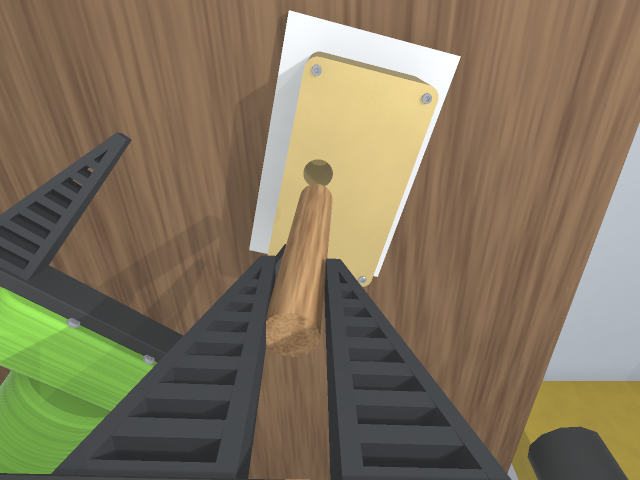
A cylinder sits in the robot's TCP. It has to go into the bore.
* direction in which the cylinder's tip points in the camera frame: [0.07, -0.49, 0.87]
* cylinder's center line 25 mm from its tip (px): [311, 224]
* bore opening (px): [318, 173]
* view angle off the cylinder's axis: 24°
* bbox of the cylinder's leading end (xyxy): [299, 184, 332, 214]
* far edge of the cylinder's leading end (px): [315, 214]
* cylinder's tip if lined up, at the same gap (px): [316, 194]
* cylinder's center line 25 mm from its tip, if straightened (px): [314, 225]
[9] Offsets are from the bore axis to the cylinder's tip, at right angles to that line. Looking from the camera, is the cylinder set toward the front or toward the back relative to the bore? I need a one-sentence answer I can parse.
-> It is set toward the back.
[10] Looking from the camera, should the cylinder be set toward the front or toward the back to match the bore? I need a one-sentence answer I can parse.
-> It should be set toward the front.
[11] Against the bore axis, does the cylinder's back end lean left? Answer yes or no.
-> yes
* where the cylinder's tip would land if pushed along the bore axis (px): [317, 178]
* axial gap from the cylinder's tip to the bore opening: 2.64 cm
